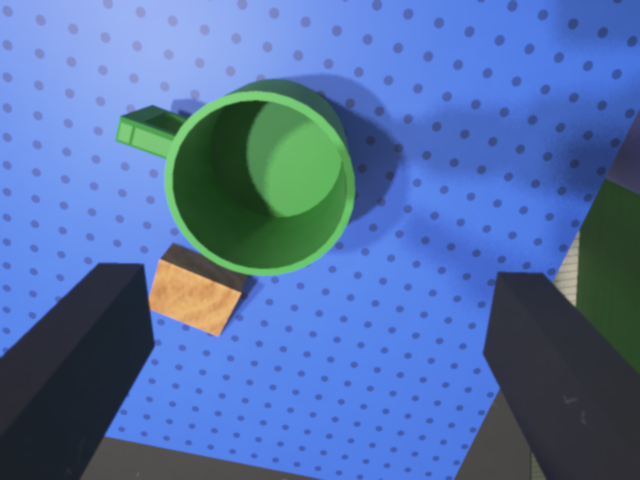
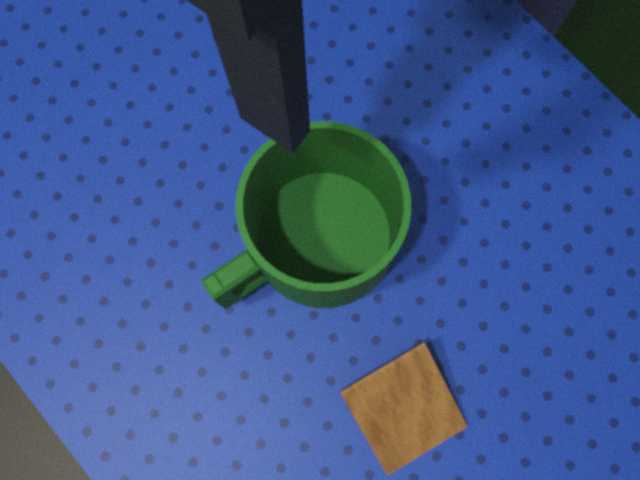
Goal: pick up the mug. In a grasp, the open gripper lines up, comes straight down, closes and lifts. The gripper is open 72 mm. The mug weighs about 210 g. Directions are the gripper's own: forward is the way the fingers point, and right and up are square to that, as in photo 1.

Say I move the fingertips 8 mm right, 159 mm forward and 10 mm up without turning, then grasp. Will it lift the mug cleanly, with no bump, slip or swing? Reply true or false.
true

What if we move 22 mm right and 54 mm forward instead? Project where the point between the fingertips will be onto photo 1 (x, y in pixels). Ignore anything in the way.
(389, 223)

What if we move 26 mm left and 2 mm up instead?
(194, 299)

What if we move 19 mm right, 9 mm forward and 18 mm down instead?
(395, 357)

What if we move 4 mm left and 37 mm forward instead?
(306, 242)

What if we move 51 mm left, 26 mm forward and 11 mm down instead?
(130, 291)

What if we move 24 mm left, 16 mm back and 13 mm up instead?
(180, 289)

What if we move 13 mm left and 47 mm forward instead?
(280, 229)

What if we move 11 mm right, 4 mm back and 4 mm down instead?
(370, 340)
